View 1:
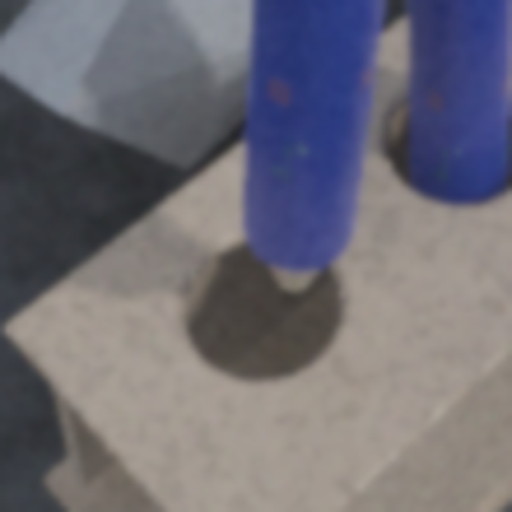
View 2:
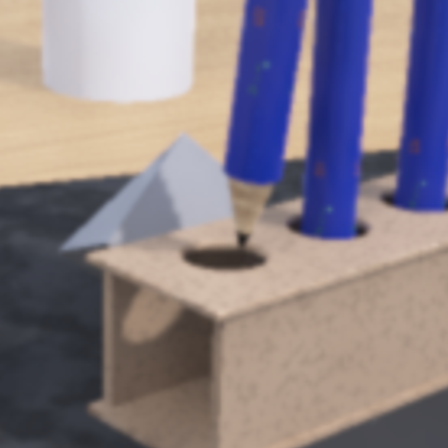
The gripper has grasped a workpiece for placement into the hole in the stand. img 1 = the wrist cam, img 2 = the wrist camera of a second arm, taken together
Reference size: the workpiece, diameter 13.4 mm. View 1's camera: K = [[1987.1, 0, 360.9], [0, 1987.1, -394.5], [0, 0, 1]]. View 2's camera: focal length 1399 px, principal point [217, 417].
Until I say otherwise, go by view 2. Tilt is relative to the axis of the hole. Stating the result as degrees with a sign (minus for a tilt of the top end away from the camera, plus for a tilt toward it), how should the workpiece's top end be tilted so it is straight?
-5°

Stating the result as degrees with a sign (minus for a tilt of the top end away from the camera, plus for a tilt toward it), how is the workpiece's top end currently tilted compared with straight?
+5°

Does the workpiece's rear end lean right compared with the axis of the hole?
Yes

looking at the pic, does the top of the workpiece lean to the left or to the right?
right
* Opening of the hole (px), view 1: [261, 301]
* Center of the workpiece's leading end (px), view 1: [292, 292]
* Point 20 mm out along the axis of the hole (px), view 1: [252, 209]
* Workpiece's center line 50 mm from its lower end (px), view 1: [311, 70]
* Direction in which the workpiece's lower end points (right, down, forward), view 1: [-0.07, 0.71, 0.70]
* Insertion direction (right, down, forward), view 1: [0.02, 0.77, 0.64]
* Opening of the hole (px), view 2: [224, 254]
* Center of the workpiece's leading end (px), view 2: [241, 247]
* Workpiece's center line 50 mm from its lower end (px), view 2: [271, 34]
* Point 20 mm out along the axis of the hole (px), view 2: [227, 171]
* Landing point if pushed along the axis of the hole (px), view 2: [241, 255]
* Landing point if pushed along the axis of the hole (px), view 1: [292, 300]
